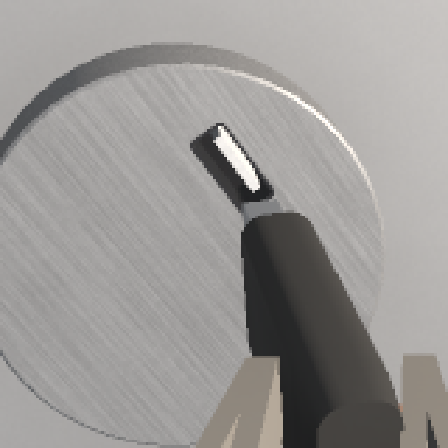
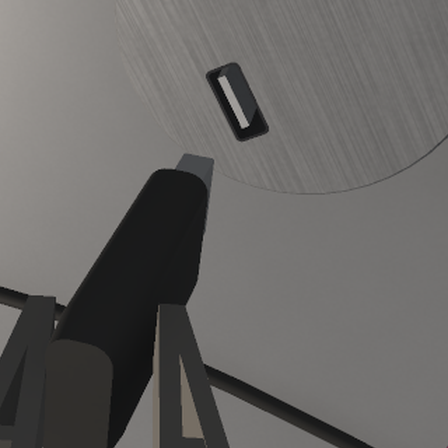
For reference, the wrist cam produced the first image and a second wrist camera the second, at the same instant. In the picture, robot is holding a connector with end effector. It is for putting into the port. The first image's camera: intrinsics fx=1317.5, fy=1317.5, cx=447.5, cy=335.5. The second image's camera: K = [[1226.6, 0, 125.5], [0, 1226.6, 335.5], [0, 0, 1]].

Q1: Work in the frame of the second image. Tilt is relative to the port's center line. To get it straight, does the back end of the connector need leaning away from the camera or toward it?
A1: Away from the camera
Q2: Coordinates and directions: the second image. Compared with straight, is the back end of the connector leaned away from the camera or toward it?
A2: Toward the camera
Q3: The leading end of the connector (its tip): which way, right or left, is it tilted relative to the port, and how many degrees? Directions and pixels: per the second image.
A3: Right, 2.9°
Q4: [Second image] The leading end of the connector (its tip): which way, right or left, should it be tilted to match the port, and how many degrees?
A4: Left, 2.9°
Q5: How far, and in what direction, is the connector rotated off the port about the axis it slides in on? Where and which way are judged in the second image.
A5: 31.3 degrees clockwise
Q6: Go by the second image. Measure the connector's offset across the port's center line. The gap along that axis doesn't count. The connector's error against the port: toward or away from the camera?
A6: Toward
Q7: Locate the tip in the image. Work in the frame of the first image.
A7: (263, 245)
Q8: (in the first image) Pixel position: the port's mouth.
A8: (232, 169)
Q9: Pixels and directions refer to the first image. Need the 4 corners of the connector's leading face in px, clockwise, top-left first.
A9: (241, 202), (278, 198), (284, 287), (248, 292)
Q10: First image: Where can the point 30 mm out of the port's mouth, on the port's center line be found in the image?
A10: (258, 237)
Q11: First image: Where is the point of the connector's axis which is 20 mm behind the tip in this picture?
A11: (292, 317)
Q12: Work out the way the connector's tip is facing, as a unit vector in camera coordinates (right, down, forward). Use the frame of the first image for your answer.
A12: [-0.28, -0.45, 0.85]
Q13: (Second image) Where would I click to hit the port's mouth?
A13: (237, 102)
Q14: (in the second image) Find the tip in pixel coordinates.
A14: (195, 192)
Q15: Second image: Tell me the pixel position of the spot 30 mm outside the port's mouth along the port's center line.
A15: (199, 193)
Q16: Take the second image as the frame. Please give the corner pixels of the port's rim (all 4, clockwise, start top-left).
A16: (207, 74), (235, 63), (267, 130), (239, 140)
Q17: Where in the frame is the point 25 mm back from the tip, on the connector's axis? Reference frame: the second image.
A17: (148, 277)
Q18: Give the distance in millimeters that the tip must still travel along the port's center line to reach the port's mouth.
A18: 31.2 mm
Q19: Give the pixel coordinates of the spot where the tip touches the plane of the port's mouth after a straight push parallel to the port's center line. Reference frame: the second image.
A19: (235, 98)
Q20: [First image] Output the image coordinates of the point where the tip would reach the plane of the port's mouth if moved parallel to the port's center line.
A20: (236, 174)
